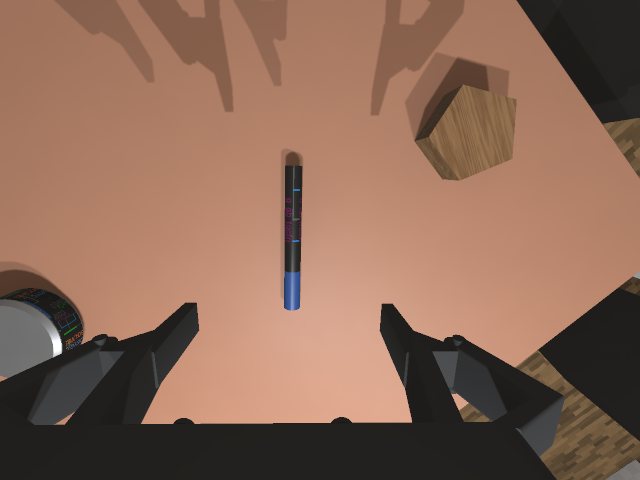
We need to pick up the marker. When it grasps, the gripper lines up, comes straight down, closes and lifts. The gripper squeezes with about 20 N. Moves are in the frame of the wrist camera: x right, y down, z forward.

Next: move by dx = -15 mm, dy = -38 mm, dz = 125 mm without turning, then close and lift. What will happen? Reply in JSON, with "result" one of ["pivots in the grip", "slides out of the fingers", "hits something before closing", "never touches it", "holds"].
{"result": "never touches it"}
